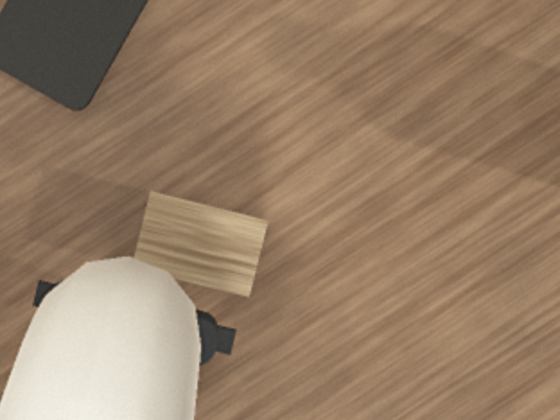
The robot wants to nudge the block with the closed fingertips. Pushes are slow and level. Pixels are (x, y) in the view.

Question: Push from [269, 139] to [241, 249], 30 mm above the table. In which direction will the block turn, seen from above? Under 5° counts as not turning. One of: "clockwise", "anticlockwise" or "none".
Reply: clockwise
